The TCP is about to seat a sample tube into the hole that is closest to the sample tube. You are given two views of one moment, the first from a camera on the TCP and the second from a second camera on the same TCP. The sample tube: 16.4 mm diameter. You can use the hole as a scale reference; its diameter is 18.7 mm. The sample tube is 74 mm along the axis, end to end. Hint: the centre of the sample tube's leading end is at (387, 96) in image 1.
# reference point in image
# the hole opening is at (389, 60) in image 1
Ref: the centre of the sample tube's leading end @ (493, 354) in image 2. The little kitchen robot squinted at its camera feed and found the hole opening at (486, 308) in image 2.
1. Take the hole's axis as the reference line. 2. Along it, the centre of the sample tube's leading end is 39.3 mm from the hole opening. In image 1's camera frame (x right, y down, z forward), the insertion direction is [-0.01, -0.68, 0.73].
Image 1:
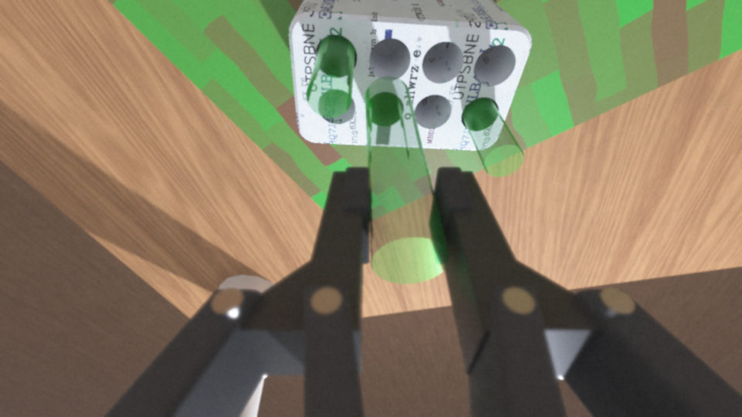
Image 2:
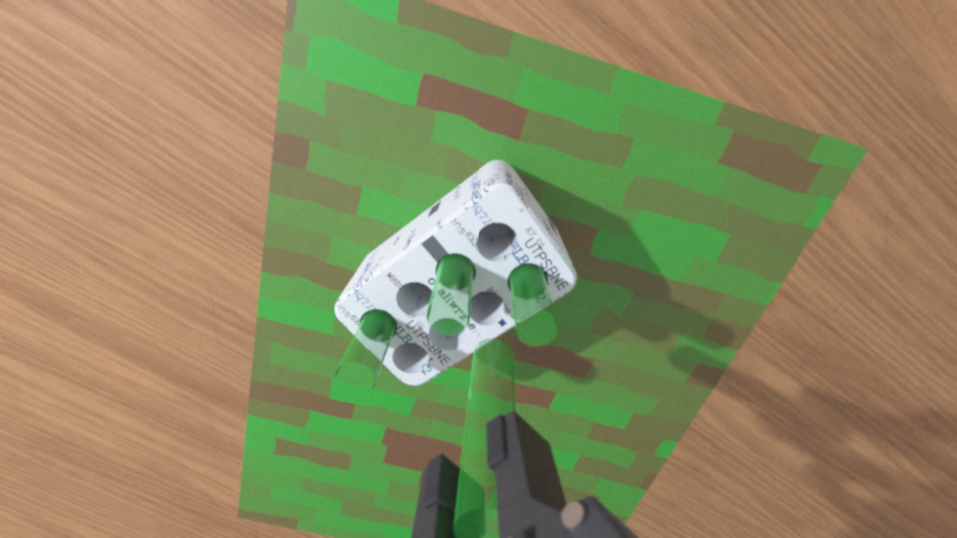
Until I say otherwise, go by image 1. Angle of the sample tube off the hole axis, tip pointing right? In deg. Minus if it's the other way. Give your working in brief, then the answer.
Tip at (387, 96)
50 mm back along its center line: (399, 187)
If it were straight, that would be at (396, 182)
The difference has a component of 2.6 px right
At about 3.89 px/mm, that's 2.6 / 3.89 = 0.7 mm
Its rear end leans asin(0.7 / 50) = 1° that way, so its tip points left
=> -1
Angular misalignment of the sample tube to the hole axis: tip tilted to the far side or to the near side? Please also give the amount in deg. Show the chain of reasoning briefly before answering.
If it were straight, the sample tube would be seen about 25° from end-on
It's seen about 27° from end-on
Its rear end leans 27 - 25 = 2° to the far side, so its tip points to the near side
=> Near side, 2°
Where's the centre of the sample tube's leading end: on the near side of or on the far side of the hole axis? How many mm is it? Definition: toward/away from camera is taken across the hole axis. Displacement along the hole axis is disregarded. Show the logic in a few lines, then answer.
Image 1: tip at (387, 96), hole at (389, 60)
Image 2: tip at (493, 354), hole at (486, 308)
Let g be the gap along the axis, d the offset away from image 1's camera, and s the offset to the right in image 1
s ≈ -2.8 mm
In image 1 it looks 11.9 mm out along the axis: 0.34 g + 0.94 d + 0.02 s = 11.9
In image 2 it looks 18.1 mm out along the axis: 0.49 g - 0.56 d + 0.66 s = 18.1
Solving: g = 39.1 mm, d = -1.4 mm
=> Near side, 1.4 mm
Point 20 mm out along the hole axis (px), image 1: (392, 78)
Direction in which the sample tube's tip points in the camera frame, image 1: [-0.03, -0.70, 0.71]
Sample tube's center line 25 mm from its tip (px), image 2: (492, 396)
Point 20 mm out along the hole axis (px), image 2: (486, 331)
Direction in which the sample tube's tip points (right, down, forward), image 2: [0.05, -0.40, 0.92]
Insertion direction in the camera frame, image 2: [0.02, -0.41, 0.91]
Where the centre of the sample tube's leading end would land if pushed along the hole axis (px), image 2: (492, 306)
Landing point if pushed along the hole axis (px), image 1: (383, 58)
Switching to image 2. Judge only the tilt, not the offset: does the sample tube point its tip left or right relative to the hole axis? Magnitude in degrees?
Right, 2°
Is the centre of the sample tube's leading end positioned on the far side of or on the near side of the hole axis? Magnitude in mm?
Near side, 1.2 mm
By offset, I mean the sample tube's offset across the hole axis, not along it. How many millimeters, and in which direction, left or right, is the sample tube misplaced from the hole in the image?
2.9 mm, right
